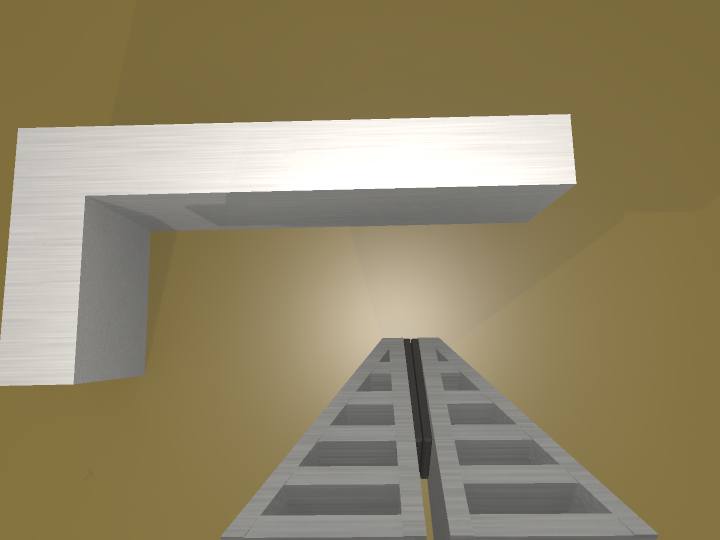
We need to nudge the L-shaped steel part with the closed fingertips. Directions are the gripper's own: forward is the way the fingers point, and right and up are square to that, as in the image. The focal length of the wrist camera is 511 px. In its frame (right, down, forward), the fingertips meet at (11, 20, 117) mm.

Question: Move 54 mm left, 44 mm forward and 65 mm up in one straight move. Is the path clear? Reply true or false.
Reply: false

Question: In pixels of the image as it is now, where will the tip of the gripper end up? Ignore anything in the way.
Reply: (173, 19)

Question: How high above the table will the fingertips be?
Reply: 17 mm

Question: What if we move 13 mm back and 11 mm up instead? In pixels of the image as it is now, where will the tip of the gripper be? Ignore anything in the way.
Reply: (417, 361)
